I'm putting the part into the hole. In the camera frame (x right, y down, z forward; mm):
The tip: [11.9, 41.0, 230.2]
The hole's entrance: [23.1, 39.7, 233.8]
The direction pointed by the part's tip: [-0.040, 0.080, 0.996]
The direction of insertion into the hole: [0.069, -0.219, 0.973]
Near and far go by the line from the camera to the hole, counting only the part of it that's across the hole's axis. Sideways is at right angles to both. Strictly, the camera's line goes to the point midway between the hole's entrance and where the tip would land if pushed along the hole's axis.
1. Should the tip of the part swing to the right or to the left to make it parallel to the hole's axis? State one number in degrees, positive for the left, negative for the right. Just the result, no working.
-6.5
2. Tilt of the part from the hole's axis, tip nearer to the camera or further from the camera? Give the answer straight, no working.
Further
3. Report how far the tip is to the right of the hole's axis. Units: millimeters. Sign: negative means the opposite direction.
-10.9
